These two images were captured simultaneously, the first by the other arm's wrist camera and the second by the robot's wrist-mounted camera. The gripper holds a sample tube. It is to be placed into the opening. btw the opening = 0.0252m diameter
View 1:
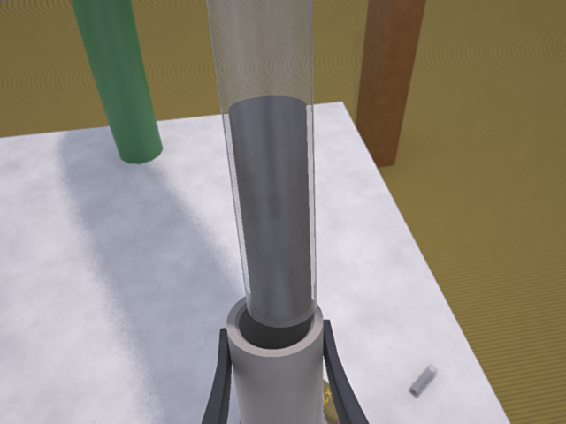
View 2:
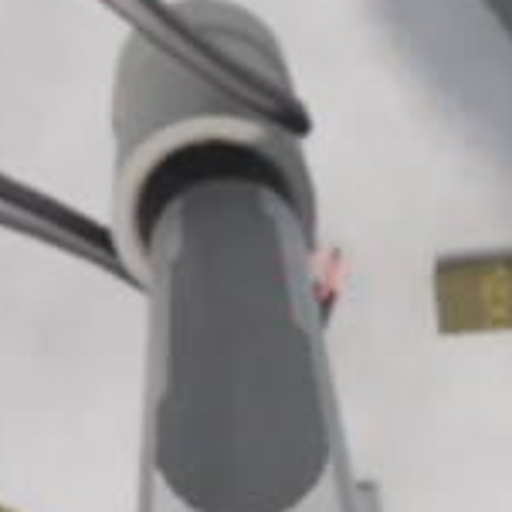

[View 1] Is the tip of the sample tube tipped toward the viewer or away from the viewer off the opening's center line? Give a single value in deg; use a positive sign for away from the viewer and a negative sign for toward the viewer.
1.2

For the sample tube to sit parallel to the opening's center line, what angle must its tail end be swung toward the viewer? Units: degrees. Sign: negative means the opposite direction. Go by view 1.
-1.2

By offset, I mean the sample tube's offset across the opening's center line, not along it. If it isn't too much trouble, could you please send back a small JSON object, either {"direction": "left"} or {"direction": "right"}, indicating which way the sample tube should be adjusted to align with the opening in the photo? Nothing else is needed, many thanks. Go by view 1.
{"direction": "left"}

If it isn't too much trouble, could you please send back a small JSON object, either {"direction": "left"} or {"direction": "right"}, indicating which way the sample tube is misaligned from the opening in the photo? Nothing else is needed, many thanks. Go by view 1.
{"direction": "right"}

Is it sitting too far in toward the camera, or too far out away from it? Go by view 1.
Too far out away from it

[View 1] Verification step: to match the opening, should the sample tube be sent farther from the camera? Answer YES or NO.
NO

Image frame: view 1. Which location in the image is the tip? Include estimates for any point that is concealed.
x=282, y=303

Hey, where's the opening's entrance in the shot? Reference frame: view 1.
x=274, y=318

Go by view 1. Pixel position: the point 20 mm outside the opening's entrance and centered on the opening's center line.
x=271, y=272

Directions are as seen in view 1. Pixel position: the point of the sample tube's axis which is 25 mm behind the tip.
x=277, y=245

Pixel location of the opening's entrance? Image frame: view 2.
x=214, y=216

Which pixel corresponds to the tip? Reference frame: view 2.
x=227, y=250

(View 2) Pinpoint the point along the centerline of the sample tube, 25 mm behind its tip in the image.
x=232, y=307

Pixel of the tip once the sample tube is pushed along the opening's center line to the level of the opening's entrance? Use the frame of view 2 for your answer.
x=226, y=244

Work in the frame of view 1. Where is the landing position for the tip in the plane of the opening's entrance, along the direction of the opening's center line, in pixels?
x=282, y=309
